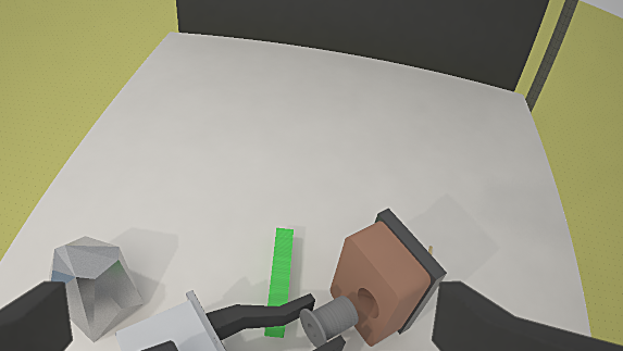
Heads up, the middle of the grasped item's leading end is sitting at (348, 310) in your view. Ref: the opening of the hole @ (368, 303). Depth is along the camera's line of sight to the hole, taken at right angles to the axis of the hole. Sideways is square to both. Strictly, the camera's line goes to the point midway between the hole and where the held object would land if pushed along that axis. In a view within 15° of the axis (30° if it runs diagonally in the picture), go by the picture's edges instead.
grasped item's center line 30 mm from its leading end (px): (314, 328)
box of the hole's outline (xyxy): [357, 287, 379, 318]
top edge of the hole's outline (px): (359, 288)
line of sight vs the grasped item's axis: 66°
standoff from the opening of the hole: 14 mm
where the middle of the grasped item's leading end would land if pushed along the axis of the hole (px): (363, 301)
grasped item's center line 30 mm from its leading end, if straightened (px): (314, 328)
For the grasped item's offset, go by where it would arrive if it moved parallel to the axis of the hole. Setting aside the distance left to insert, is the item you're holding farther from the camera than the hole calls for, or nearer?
Farther
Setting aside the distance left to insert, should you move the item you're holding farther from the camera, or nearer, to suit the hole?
Nearer
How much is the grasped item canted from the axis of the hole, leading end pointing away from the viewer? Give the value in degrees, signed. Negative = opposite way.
0
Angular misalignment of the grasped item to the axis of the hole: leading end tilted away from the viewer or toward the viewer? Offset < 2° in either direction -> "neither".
neither
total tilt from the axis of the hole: 0°
